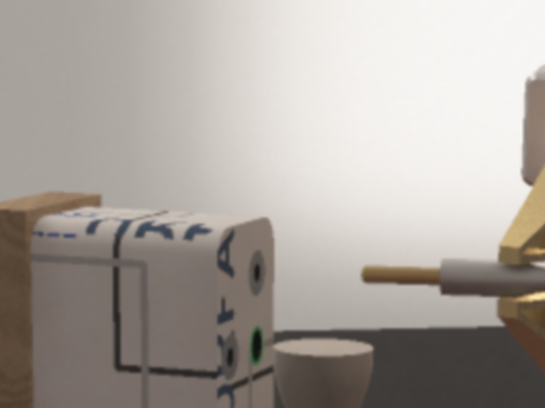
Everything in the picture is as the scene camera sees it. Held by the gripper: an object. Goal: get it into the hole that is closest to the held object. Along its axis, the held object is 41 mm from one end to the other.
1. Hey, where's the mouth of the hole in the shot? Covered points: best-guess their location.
(256, 272)

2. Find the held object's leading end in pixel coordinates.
(362, 274)

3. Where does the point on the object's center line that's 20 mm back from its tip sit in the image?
(451, 277)

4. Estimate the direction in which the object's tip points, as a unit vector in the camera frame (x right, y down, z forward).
[-0.98, -0.05, 0.18]

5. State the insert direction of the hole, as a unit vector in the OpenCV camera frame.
[-0.96, -0.09, 0.28]

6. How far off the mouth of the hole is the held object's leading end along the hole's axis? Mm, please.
23 mm

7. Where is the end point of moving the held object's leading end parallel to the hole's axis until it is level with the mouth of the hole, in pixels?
(264, 268)

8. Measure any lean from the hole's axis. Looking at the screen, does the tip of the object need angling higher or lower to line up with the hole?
Higher

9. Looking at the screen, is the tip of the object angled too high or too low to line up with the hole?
Too low

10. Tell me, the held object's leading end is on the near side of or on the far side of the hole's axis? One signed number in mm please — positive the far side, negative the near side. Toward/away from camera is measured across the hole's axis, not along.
+5

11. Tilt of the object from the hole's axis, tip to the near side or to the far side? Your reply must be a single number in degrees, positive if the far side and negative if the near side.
-6

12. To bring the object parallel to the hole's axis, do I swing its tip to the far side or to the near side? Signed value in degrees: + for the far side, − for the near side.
+6

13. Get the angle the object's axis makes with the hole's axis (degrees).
6 degrees
